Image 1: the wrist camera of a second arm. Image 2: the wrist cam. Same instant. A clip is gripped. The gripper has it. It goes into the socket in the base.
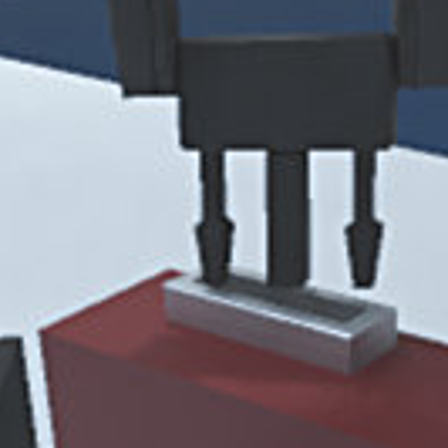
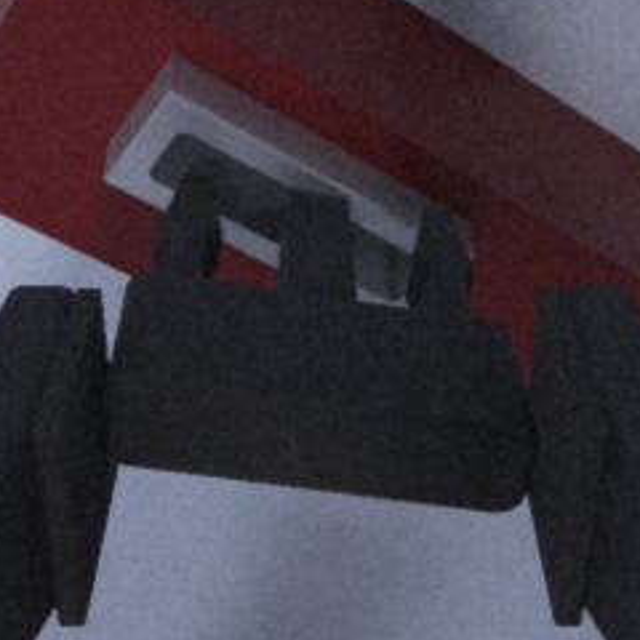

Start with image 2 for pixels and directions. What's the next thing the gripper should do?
Swing the clip's tail end 12 degrees away from the camera, pivoting on its leading end. Twist it 25 degrees clockwise, as seen from its tail end. Shift the clip 2 mm left and 1 mm away from the camera. Then slide it straight in.
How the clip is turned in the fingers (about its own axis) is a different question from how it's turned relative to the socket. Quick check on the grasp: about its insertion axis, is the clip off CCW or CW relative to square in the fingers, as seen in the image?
CW
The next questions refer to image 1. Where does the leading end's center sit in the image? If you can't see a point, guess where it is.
[289, 284]
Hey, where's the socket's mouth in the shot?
[276, 294]
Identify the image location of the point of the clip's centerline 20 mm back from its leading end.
[287, 176]
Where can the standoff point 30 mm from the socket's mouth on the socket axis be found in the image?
[271, 135]
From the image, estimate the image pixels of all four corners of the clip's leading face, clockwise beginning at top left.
[202, 286], [212, 279], [376, 283], [371, 290]
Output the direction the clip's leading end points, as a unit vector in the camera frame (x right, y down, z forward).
[0.02, 0.96, 0.27]
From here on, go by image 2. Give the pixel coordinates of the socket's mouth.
[294, 222]
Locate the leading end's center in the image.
[314, 220]
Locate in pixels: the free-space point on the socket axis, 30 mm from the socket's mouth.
[294, 410]
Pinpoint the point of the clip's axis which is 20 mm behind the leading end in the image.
[316, 309]
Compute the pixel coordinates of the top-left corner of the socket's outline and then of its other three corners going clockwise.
[180, 128], [434, 266], [394, 305], [144, 175]
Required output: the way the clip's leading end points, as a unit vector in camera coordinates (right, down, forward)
[-0.02, -0.55, 0.84]
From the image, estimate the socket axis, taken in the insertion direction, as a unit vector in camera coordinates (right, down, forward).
[-0.01, -0.71, 0.70]
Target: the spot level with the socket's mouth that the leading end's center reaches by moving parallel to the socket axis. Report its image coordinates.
[313, 212]
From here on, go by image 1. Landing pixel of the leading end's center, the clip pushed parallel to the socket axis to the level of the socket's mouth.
[289, 291]
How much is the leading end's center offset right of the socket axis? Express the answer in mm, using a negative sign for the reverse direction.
2
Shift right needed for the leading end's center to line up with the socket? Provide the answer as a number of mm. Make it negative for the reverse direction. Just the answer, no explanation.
-2
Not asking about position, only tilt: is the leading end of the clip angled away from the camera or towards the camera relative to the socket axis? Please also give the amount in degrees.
12 degrees towards
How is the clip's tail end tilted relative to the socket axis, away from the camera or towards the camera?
away
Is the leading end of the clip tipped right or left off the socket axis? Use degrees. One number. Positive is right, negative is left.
-1
